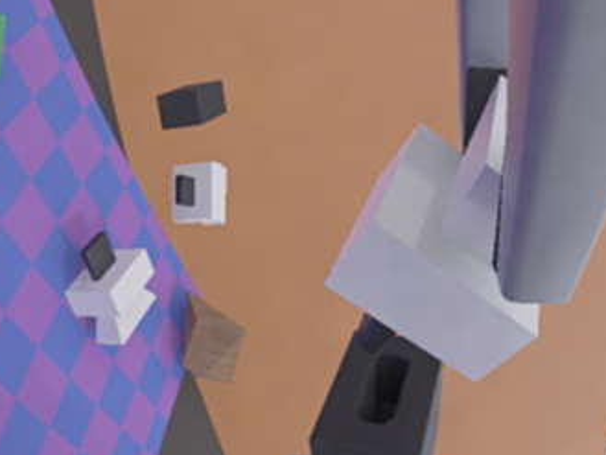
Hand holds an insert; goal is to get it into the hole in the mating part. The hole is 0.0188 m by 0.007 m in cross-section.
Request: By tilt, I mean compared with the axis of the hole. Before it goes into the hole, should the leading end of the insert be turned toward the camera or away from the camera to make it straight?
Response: toward
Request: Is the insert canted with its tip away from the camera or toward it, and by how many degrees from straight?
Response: Tip away from the camera, 13°
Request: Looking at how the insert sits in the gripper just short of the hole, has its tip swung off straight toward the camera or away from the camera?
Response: Its tip has swung 13° away from the camera.
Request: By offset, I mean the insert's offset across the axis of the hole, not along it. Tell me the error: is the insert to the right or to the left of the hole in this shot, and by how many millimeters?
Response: To the left, 1 millimeter
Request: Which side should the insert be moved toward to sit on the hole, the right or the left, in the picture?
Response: right
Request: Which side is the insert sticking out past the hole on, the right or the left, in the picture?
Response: left
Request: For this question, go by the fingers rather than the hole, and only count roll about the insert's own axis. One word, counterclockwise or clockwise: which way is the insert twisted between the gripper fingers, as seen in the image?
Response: clockwise
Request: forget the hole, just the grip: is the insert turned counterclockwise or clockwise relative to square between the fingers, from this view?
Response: clockwise
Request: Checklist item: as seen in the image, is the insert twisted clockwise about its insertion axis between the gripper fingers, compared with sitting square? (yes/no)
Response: Yes
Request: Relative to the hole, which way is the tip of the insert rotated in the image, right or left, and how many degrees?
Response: Left, 32 degrees
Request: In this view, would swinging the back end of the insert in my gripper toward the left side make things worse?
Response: No
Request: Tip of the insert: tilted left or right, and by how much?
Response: Left by 32°
